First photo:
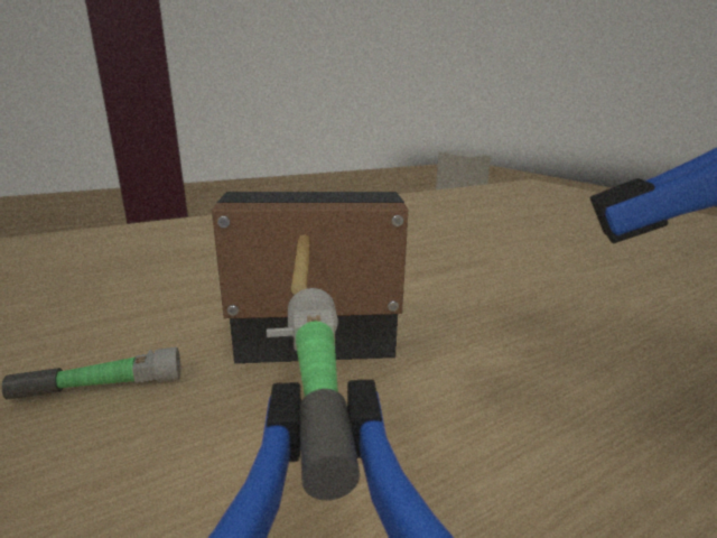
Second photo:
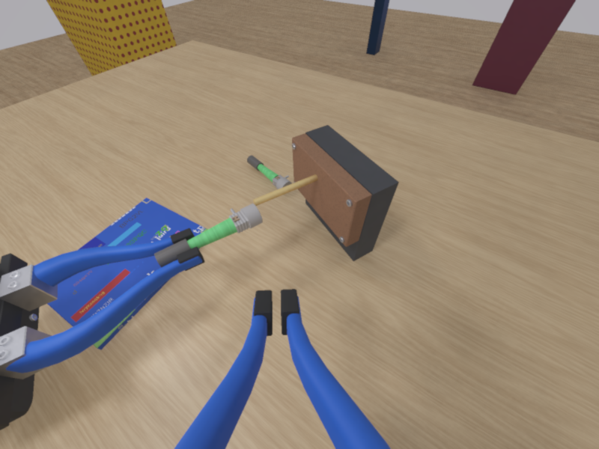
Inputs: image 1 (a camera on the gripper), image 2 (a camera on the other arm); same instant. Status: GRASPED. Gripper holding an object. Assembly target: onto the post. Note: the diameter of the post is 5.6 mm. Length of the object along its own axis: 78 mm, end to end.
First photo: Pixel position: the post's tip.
[299, 289]

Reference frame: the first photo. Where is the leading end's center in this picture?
[311, 309]

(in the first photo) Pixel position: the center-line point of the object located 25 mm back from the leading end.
[315, 344]

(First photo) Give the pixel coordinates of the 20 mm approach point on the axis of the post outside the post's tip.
[296, 314]

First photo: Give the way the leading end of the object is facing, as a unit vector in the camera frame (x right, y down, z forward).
[-0.16, -0.37, 0.92]

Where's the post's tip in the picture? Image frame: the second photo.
[254, 202]

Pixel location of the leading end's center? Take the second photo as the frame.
[257, 213]

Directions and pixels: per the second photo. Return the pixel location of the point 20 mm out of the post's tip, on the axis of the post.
[230, 212]

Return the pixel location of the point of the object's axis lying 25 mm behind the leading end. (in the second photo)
[228, 227]

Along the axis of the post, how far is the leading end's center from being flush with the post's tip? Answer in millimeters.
0.7 mm

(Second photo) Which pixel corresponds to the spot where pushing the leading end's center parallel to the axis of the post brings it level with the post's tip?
[258, 212]

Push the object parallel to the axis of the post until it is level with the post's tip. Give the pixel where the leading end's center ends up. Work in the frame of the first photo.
[311, 308]

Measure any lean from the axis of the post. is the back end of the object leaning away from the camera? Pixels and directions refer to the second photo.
no

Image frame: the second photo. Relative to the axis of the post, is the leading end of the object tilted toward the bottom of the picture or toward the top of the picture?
Up

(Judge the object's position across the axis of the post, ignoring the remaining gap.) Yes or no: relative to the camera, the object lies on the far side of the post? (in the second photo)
Yes

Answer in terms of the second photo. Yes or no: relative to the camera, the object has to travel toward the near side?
Yes

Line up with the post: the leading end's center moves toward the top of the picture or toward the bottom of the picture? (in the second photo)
Up

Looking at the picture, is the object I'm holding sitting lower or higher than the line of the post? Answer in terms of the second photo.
lower

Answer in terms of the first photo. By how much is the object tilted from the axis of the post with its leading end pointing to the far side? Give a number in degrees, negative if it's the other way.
1

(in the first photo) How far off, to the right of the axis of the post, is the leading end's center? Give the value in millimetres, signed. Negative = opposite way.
5.0

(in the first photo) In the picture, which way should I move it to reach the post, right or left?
left
